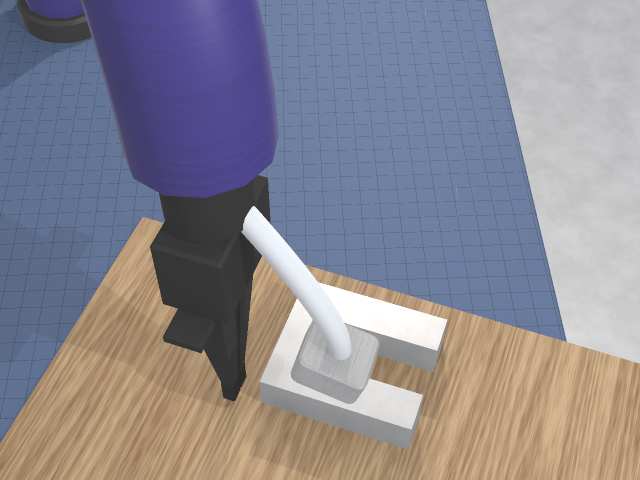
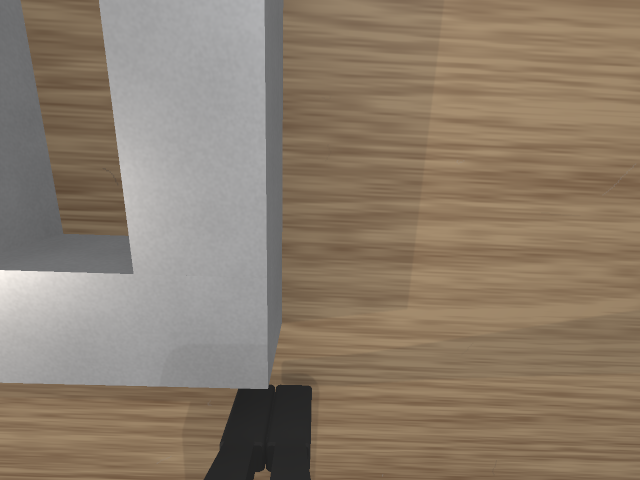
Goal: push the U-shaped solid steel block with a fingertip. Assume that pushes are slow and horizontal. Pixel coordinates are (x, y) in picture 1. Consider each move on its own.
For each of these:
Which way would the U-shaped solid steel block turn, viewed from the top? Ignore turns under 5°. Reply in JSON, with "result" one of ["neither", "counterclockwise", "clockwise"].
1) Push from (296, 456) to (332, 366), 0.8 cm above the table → {"result": "clockwise"}
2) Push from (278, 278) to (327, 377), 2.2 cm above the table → {"result": "counterclockwise"}
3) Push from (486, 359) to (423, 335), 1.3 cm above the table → {"result": "counterclockwise"}
